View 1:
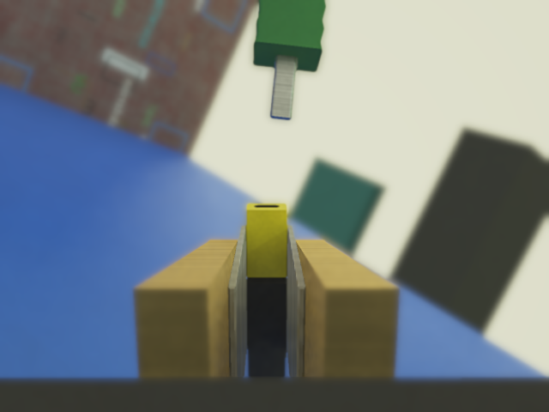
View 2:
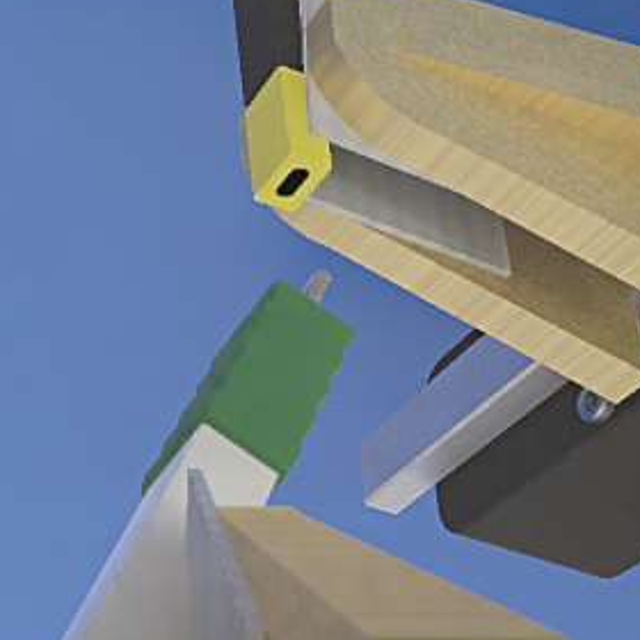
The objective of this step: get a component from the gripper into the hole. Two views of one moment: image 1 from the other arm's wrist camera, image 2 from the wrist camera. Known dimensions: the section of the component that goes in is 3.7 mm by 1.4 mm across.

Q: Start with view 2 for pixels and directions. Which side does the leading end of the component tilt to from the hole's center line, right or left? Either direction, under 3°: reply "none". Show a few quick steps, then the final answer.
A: Leading end at [315, 284]
30 mm back along its center line: [204, 496]
If it were straight, that would be at [358, 599]
The difference has a component of 135.1 px left
At about 14.1 px/mm, that's 135.1 / 14.1 = 9.6 mm
Its back end leans asin(9.6 / 30) = 19° that way, so its leading end points right
Final answer: Right

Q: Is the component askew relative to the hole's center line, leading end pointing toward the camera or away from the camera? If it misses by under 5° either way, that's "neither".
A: Away

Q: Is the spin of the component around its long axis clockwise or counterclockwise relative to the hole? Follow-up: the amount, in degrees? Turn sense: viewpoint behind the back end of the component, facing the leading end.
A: Counterclockwise, 1°

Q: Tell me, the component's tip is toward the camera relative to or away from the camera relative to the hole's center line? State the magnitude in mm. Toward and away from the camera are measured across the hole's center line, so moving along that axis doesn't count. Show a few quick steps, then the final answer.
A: View 2: leading end at [315, 284], hole at [292, 182]
View 1: leading end at [280, 118], hole at [266, 206]
Let g be the gap along the axis, d the offset away from view 2's camera, and s the offset to the right in view 2
s ≈ 0.9 mm
In view 2 it looks 8.9 mm out along the axis: 0.73 g + 0.69 d = 8.9
In view 1 it looks 13.8 mm out along the axis: 0.97 g - 0.16 d - 0.21 s = 13.8
Solving: g = 14.1 mm, d = -2.0 mm
Final answer: Toward, 2.0 mm

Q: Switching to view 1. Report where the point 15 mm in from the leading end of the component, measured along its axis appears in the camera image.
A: [288, 33]

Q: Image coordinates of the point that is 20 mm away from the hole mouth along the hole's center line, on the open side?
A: [266, 80]

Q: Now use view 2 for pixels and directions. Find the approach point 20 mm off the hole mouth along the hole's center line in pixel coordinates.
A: [314, 354]

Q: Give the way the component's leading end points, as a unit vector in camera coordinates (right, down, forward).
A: [0.40, -0.57, 0.72]

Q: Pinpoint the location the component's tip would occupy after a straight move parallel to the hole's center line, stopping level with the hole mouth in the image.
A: [299, 165]

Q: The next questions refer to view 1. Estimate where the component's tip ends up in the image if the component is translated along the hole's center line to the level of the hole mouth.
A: [279, 205]

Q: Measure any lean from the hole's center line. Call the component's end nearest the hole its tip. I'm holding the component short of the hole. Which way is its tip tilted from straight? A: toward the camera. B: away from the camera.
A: A

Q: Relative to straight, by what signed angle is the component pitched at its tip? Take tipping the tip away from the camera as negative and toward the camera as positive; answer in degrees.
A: +29°

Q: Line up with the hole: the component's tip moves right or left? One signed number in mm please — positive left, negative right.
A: 2.2

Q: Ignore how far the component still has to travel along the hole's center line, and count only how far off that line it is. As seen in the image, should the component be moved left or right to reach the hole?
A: Left
